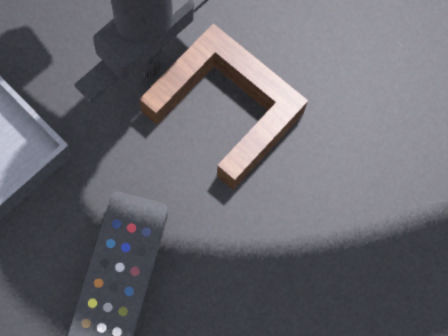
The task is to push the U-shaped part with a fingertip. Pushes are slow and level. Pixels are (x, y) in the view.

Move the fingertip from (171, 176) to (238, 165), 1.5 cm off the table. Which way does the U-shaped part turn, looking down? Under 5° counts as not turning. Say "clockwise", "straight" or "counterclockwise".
counterclockwise
